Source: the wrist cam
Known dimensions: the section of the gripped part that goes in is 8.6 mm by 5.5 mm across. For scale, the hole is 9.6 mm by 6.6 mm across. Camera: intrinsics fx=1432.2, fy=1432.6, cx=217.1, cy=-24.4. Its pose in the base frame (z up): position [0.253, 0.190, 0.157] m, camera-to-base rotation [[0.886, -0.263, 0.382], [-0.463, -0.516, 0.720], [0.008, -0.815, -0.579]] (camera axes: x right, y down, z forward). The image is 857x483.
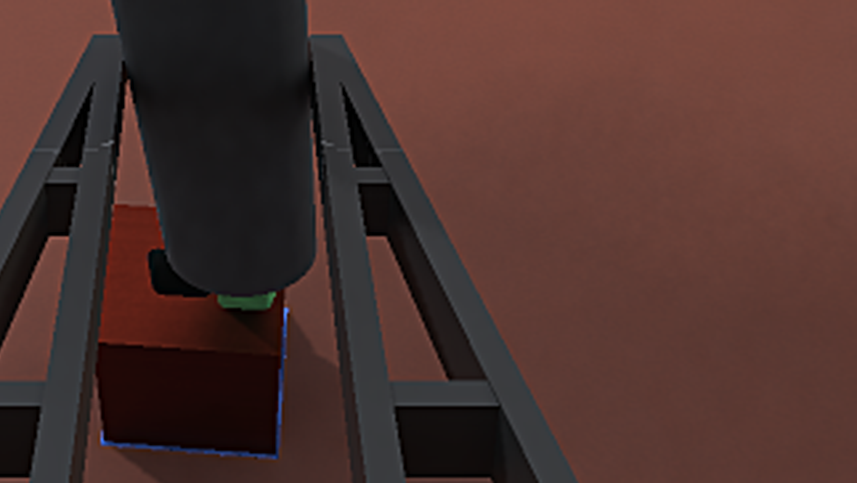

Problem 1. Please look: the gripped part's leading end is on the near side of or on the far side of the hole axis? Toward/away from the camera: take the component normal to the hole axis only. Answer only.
Near side
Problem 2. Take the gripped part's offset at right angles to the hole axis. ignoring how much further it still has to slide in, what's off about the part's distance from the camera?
it's too close
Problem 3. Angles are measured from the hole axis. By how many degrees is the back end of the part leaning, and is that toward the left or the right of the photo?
4°, toward the left.
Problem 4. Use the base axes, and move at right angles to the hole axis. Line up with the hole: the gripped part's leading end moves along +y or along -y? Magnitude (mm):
+y, 5.7 mm
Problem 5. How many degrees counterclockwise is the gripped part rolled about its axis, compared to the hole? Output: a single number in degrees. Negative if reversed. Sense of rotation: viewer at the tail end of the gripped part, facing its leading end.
0
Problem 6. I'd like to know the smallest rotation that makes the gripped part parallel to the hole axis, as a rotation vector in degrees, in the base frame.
[-5, 7, 1]
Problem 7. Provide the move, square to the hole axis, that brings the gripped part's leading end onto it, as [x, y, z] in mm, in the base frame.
[-5.5, 5.7, 0.3]
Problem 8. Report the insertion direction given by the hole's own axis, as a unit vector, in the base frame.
[0.09, 0.14, -0.99]
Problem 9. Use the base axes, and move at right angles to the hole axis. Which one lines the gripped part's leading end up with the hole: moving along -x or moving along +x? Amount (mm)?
-x, 5.5 mm
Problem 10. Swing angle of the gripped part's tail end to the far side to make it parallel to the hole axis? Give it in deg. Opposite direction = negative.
7
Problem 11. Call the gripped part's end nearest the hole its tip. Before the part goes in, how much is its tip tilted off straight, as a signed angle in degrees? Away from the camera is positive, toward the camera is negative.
+7°
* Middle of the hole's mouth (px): (184, 273)
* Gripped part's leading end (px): (246, 288)
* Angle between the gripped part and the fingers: 64°
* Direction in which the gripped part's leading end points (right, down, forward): [0.07, 0.61, 0.79]
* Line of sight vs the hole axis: 34°
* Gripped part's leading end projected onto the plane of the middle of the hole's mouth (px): (246, 290)
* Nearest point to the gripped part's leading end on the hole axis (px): (184, 270)
